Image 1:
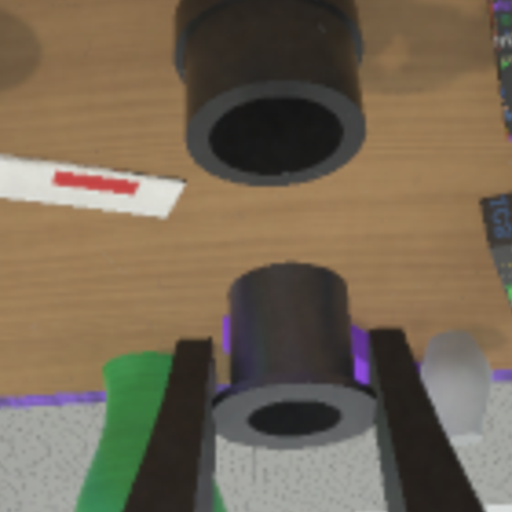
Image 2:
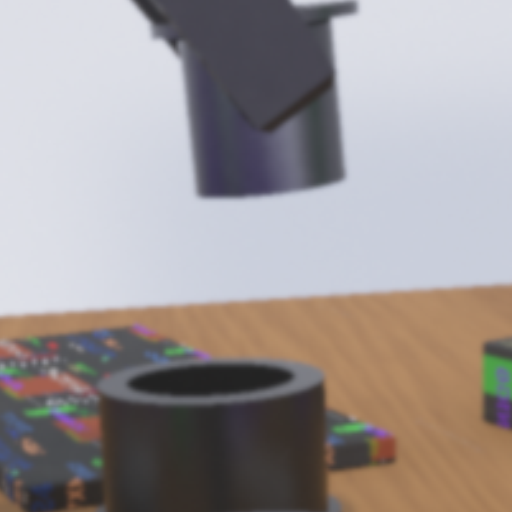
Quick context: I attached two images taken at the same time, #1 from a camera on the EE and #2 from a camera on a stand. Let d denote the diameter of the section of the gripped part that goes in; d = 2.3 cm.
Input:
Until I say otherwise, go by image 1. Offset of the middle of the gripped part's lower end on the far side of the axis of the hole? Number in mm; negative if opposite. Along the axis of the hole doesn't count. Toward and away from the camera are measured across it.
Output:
11
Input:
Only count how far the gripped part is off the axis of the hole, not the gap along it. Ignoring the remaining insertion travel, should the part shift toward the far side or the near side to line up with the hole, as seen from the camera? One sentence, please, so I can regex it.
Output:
It should shift toward the near side.
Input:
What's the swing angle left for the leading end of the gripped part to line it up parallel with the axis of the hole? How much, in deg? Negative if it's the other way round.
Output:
1
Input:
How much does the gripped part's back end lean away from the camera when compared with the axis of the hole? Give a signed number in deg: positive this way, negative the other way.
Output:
-4
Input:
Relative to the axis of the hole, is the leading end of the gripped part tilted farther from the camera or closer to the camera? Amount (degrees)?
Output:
Farther, 4°
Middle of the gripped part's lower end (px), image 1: (287, 294)
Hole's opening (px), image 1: (276, 138)
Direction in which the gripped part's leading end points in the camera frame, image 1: [-0.03, -0.92, 0.38]
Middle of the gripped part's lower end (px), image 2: (270, 186)
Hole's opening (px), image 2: (210, 379)
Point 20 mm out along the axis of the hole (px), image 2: (204, 251)
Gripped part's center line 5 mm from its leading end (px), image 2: (267, 153)
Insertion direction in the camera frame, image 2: [0.06, 0.97, 0.25]
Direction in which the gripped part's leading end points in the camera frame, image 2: [0.13, 0.95, 0.27]
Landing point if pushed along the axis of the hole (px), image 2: (277, 374)
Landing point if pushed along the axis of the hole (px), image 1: (277, 167)
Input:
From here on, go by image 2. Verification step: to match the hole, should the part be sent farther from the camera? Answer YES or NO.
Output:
NO
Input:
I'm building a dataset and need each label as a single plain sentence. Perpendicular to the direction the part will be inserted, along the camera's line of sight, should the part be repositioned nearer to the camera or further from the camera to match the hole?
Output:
It should be repositioned nearer to the camera.
